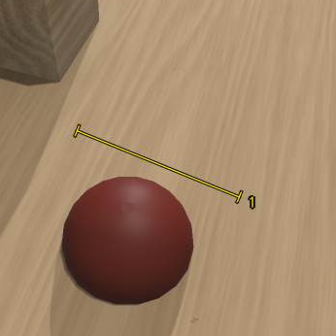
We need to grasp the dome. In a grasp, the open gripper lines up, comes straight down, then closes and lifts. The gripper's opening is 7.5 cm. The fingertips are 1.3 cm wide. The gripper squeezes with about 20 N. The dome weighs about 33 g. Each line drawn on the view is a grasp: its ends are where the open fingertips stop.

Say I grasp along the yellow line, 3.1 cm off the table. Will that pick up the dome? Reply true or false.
false
